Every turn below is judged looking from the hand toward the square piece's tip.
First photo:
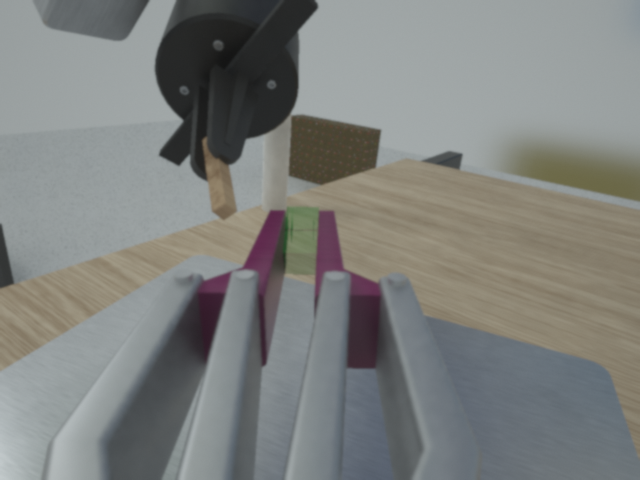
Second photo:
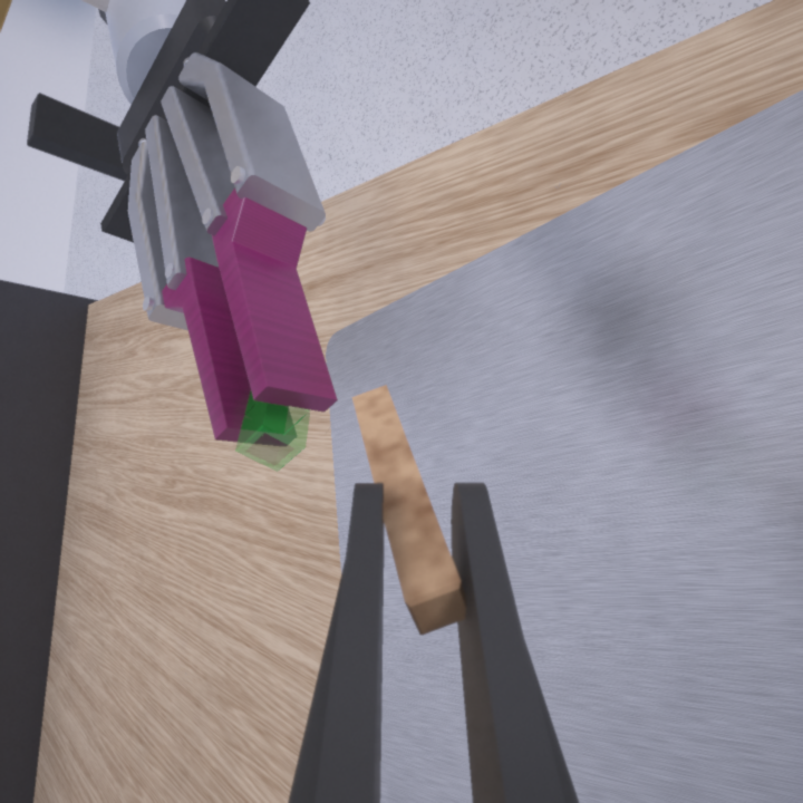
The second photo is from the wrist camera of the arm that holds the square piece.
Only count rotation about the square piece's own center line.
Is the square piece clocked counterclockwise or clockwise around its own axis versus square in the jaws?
Counterclockwise
